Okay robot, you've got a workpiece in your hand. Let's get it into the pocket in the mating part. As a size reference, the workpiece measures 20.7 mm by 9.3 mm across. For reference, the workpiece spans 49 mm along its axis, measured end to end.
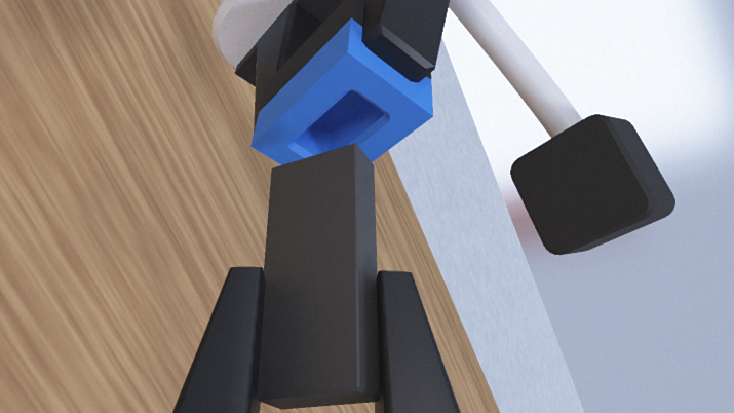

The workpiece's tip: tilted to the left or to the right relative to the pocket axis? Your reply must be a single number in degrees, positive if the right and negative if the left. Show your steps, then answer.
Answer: Tip at x=322, y=165
30 mm back along its center line: x=319, y=295
If it were straight, that would be at x=307, y=281
The difference has a component of 13.7 px to the right
At about 5.33 px/mm, that's 13.7 / 5.33 = 2.6 mm
Its tail end leans asin(2.6 / 30) = 5° that way, so its tip points to the left
Answer: -5
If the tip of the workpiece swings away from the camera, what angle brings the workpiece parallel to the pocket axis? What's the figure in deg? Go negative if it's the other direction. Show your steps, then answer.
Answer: Tip at x=322, y=165
30 mm back along its center line: x=319, y=295
If it were straight, that would be at x=307, y=281
The difference has a component of 14.7 px further from the camera
At about 2.87 px/mm, that's 14.7 / 2.87 = 5.1 mm
Its tail end leans asin(5.1 / 30) = 10° that way, so its tip points nearer to the camera
Answer: 10
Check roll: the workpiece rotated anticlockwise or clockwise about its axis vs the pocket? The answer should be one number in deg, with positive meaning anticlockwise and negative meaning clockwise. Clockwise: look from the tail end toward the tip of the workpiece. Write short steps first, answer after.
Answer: Across its tip, its midline runs from x=283, y=176 to x=363, y=153
Matched to the pocket, that would run from x=295, y=183 to x=351, y=144
So it's rolled about 23° clockwise
Answer: -23
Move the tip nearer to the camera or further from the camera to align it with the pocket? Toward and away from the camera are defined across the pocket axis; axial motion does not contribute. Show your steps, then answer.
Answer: Tip at x=322, y=165, pocket at x=337, y=132
Gap along the axis ≈ 12.4 mm
Pushed straight in, it lands at x=327, y=126
Its miss has a component of 4.0 px nearer to the camera
Scale that way ≈ 3.21 px/mm
Offset = 4.0 / 3.21 = 1.2 mm
Answer: Further
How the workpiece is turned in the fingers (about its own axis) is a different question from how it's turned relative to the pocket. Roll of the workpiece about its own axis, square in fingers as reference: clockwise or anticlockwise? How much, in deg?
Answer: 29° anticlockwise
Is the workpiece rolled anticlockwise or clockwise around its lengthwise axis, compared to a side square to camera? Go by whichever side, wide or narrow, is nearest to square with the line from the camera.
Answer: Anticlockwise
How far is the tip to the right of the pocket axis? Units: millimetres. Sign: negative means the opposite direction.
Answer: -2.5
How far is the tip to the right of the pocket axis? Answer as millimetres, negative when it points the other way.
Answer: -2.5
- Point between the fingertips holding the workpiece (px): x=320, y=283
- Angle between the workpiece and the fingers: 0°
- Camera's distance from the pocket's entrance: 13.7 cm
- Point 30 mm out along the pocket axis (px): x=325, y=233
